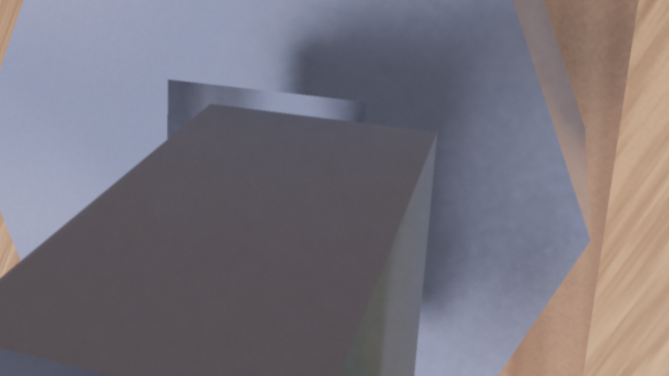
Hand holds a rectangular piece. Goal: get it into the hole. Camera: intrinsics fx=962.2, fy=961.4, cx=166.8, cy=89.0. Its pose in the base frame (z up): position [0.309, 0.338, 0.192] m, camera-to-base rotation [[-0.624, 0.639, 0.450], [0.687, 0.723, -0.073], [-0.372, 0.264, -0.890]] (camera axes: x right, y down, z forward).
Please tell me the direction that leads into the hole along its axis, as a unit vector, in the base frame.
[0.00, 0.00, -1.00]

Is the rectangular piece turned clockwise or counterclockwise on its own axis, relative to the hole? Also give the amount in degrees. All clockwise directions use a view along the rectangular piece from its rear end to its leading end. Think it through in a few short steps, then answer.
Across its leading end, its midline runs from (206, 261) to (421, 302)
Matched to the hole, that would run from (206, 262) to (421, 301)
So it's rolled about 0°
Answer: 0 degrees

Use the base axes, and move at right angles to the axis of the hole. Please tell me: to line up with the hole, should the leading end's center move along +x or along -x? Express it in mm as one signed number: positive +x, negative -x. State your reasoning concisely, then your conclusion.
Move right ≈ -10.9 mm, along [-0.67, 0.74, 0.00]
Move toward the bottom of the picture ≈ 3.3 mm, along [0.74, 0.67, 0.00]
x: -10.9 × -0.67 + 3.3 × 0.74 = 9.7 mm
Answer: +9.7

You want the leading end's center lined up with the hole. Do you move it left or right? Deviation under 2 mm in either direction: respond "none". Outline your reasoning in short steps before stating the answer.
Leading end at (309, 281), hole at (257, 235)
Gap along the axis ≈ 16.3 mm
Pushed straight in, it lands at (340, 225)
Its miss has a component of 82.1 px right
Scale that way ≈ 7.51 px/mm
Offset = 82.1 / 7.51 = 10.9 mm
Answer: left

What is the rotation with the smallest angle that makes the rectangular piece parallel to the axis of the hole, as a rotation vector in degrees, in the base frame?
[0, 0, 0]

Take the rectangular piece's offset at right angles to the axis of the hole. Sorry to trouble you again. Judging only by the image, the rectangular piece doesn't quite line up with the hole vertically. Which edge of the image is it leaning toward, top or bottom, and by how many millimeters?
Top, 3.3 mm

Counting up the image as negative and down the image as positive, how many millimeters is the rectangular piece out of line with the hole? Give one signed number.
-3.3 mm

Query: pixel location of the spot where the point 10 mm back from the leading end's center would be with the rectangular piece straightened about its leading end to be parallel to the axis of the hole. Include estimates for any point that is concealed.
(286, 323)
